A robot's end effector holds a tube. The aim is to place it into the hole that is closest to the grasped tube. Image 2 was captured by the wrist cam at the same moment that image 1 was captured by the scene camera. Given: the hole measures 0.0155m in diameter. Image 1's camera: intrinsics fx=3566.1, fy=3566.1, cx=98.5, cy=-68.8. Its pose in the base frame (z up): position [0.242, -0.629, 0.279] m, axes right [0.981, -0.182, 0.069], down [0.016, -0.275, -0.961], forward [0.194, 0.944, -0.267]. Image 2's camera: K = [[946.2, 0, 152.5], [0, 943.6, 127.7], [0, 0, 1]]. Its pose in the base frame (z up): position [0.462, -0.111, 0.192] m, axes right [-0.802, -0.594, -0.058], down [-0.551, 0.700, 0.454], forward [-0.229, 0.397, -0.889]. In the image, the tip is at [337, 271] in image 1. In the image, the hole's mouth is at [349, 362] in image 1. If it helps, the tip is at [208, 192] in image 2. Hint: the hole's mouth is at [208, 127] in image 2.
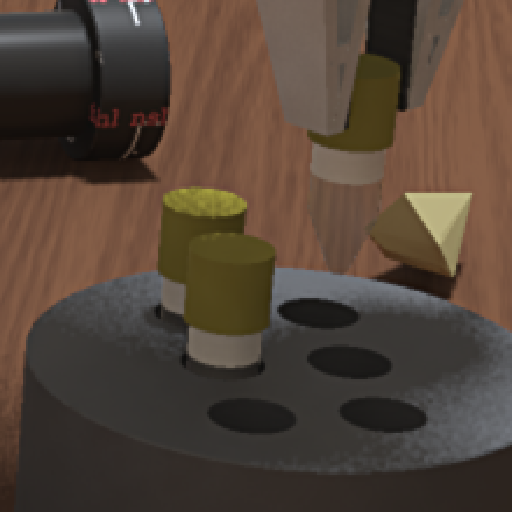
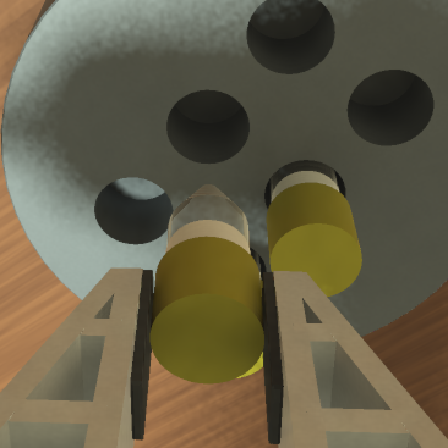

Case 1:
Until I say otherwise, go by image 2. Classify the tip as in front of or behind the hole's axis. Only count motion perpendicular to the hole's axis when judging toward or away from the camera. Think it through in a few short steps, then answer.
Image 2: tip at [208, 192], hole at [208, 127]
Image 1: tip at [337, 271], hole at [349, 362]
Let g be the gap along the axis, d the offset away from image 2's camera, and s the offset to the right in image 2
s ≈ 0.3 mm
In image 2 it looks 11.2 mm out along the axis: 0.45 g + 0.89 d = 11.2
In image 1 it looks 15.9 mm out along the axis: 0.93 g + 0.22 d - 0.3 s = 15.9
Solving: g = 16.1 mm, d = 4.4 mm
Answer: behind
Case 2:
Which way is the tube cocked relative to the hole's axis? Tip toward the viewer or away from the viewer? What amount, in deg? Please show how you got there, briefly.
Tip at [208, 192]
30 mm back along its center line: [207, 298]
If it were straight, that would be at [207, 298]
The difference has a component of 0.0 px away from the viewer
At about 5.56 px/mm, that's 0.0 / 5.56 = 0.0 mm
Its back end leans asin(0.0 / 30) = 0° that way
Answer: 0°
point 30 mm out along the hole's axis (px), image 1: [364, 206]
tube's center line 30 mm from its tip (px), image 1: [352, 114]
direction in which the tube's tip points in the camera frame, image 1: [-0.07, 0.96, 0.27]
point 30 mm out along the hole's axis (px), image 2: [206, 213]
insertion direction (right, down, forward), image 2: [0.06, -0.45, 0.89]
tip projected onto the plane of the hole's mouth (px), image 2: [209, 147]
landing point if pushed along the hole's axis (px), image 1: [330, 355]
